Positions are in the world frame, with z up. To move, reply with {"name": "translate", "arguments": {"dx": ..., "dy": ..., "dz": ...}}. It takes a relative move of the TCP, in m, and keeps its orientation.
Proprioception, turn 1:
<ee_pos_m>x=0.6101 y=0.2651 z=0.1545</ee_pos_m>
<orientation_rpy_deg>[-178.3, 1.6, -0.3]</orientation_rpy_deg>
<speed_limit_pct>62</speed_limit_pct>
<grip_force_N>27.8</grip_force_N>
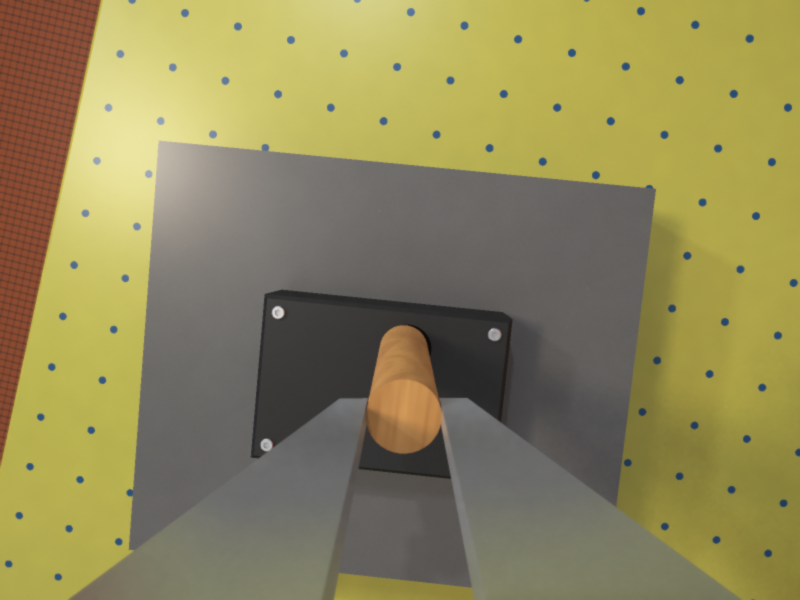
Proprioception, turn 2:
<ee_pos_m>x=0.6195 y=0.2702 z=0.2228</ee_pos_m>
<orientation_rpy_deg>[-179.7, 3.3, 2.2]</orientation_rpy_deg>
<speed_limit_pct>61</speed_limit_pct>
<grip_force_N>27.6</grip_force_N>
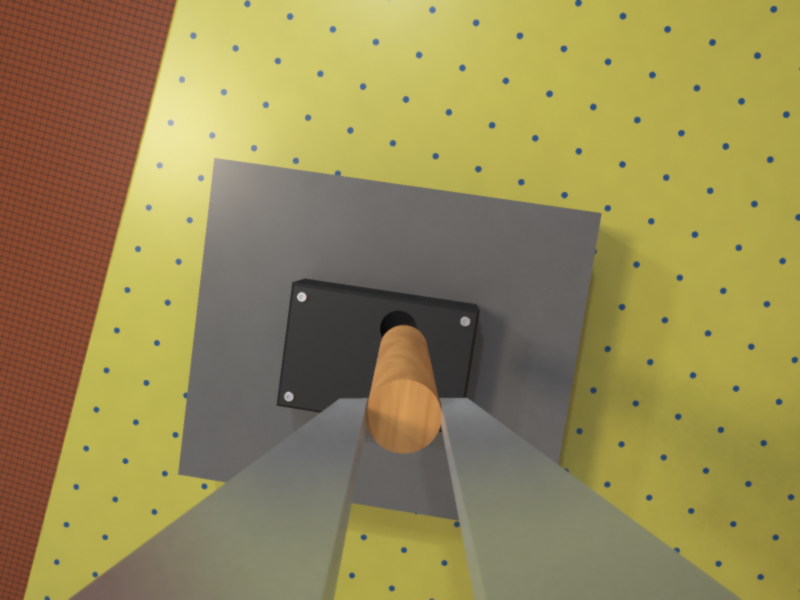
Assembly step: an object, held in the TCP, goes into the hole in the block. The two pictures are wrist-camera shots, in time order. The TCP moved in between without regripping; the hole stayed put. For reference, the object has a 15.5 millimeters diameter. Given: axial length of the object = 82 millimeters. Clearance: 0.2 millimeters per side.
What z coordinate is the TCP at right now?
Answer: 0.2228 m

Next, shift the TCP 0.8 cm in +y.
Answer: {"name": "translate", "arguments": {"dx": 0.0000, "dy": 0.0080, "dz": 0.0000}}
